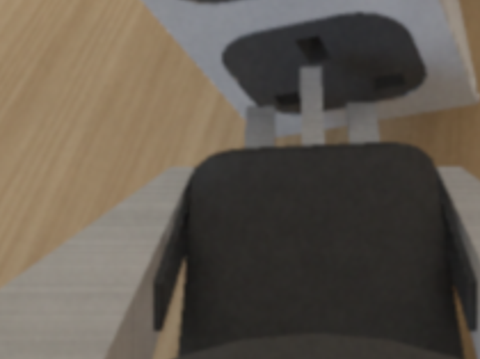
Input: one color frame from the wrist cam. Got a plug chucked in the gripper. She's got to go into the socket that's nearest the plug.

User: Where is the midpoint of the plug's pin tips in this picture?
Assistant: (310, 88)
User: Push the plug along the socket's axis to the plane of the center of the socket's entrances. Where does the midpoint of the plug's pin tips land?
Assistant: (310, 74)
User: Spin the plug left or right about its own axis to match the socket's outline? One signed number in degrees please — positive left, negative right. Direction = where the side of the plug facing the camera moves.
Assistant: 19
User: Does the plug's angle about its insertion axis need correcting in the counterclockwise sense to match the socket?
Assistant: Yes.
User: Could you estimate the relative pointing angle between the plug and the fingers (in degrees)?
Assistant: 46
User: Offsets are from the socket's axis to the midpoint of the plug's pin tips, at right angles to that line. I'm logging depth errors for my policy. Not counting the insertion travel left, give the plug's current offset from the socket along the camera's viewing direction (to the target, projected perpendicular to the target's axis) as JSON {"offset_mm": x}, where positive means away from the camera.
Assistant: {"offset_mm": 2.5}
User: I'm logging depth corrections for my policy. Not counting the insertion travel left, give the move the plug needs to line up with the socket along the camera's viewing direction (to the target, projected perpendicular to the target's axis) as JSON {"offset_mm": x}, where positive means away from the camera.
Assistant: {"offset_mm": -2.5}
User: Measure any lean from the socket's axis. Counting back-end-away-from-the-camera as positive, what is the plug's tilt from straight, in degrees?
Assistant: 7 degrees
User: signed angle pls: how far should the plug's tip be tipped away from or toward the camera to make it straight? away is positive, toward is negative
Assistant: +7°
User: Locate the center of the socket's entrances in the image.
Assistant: (325, 68)
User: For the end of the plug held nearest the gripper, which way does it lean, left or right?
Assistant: right
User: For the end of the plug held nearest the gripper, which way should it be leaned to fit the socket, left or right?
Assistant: left
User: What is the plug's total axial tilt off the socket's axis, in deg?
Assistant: 7
